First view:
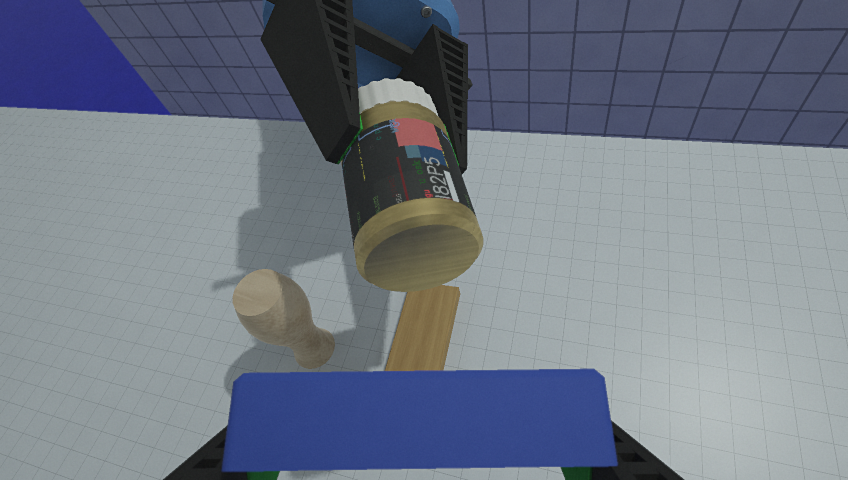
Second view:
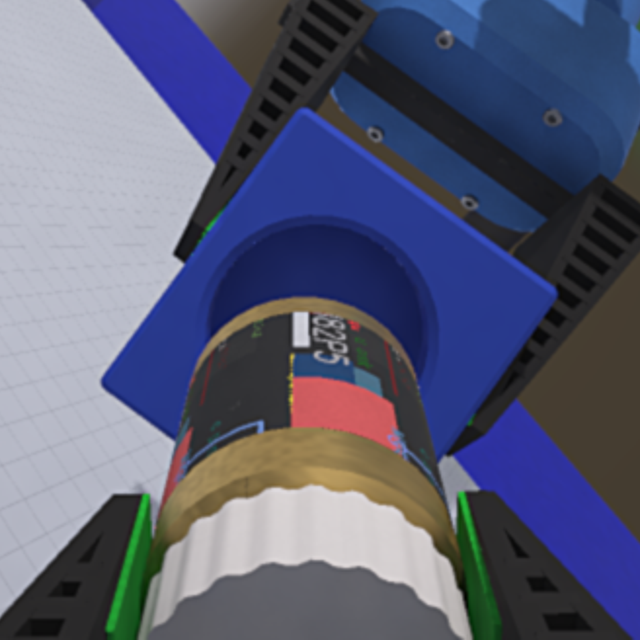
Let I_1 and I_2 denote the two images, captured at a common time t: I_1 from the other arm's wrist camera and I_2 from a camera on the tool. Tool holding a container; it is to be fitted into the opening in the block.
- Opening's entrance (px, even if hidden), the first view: (428, 385)
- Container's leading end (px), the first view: (422, 261)
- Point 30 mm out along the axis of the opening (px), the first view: (426, 272)
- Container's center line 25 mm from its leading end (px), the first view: (406, 197)
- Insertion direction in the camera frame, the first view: [0.01, 0.93, -0.36]
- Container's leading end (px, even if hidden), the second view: (303, 397)
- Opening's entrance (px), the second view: (317, 337)
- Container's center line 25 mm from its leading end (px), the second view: (304, 486)
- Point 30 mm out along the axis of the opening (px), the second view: (318, 360)
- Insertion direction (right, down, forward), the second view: [-0.01, 0.05, 1.00]
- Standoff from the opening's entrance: 35.2 mm
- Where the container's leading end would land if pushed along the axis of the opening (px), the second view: (305, 363)
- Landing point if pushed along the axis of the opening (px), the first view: (423, 386)

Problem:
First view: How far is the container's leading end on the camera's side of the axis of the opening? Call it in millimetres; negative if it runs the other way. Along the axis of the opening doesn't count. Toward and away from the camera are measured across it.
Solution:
-5.8

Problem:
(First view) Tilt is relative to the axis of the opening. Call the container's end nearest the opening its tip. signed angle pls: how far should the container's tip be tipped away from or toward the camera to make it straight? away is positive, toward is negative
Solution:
+14°

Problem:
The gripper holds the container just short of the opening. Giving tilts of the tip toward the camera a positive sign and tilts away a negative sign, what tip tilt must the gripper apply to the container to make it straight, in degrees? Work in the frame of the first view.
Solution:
-14°

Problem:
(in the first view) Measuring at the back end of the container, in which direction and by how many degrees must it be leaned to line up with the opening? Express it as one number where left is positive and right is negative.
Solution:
-11°

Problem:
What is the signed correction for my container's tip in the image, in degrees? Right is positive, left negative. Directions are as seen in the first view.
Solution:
-11°

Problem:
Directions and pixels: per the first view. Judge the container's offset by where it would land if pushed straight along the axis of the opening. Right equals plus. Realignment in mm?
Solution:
1.3 mm
